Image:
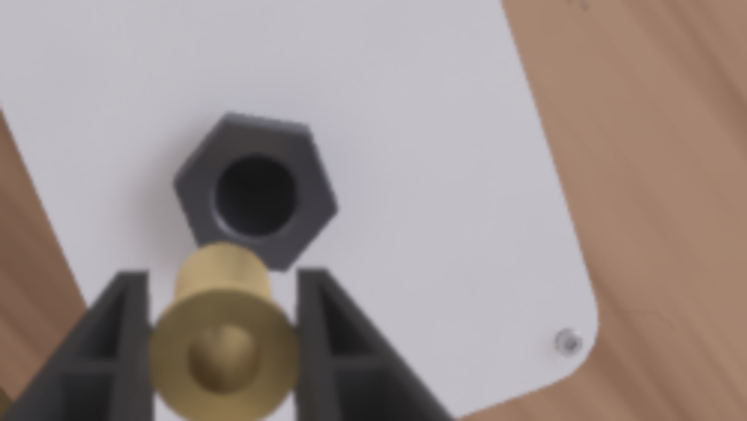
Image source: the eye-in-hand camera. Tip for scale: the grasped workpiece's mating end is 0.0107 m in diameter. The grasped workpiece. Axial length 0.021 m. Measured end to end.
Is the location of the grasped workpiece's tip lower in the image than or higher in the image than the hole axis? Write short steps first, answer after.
Tip at (222, 290), hole at (256, 198)
Gap along the axis ≈ 26.7 mm
Pushed straight in, it lands at (228, 225)
Its miss has a component of 27.7 px down in the image
Scale that way ≈ 7.38 px/mm
Offset = 27.7 / 7.38 = 3.8 mm
So: lower
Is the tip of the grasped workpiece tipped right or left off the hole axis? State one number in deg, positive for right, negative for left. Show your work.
Tip at (222, 290)
20 mm back along its center line: (223, 355)
If it were straight, that would be at (216, 356)
The difference has a component of 7.2 px right
At about 10.54 px/mm, that's 7.2 / 10.54 = 0.7 mm
Its back end leans asin(0.7 / 20) = 2° that way, so its tip points left
So: -2
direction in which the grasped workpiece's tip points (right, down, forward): [-0.01, -0.29, 0.96]
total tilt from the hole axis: 2 degrees
